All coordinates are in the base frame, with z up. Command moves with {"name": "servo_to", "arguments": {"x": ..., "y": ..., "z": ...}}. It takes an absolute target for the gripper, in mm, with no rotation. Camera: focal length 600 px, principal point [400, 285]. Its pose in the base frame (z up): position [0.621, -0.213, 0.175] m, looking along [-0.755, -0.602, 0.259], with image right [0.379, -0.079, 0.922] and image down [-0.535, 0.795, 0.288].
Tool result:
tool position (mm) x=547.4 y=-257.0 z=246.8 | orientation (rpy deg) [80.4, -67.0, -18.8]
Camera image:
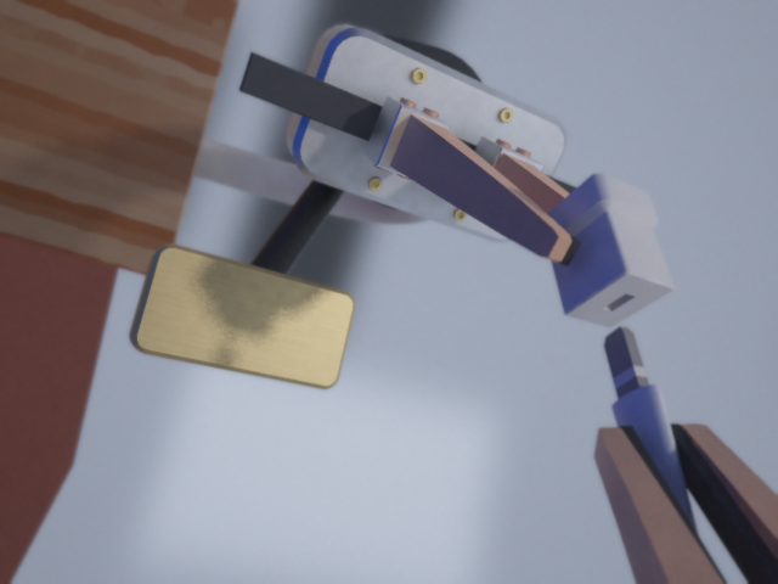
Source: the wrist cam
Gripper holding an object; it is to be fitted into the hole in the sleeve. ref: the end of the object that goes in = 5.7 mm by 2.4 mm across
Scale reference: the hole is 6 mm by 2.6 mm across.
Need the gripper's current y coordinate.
-257.0
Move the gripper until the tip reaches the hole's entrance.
{"name": "servo_to", "arguments": {"x": 549.7, "y": -262.1, "z": 246.4}}
